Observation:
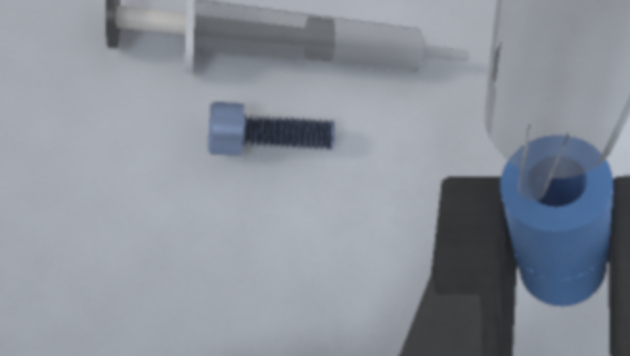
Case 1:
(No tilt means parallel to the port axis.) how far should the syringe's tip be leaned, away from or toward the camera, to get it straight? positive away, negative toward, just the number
-7°
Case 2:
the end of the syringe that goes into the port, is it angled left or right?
left
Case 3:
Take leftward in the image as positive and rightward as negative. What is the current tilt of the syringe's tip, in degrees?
11°
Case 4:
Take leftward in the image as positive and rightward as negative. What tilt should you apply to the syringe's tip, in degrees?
-11°
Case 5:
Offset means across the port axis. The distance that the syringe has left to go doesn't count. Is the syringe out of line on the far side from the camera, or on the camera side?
On the camera side, 1.5 mm.
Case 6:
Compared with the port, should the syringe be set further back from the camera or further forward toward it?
Further back
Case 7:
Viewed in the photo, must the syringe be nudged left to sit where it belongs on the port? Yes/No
No
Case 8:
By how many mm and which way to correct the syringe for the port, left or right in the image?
3.0 mm right
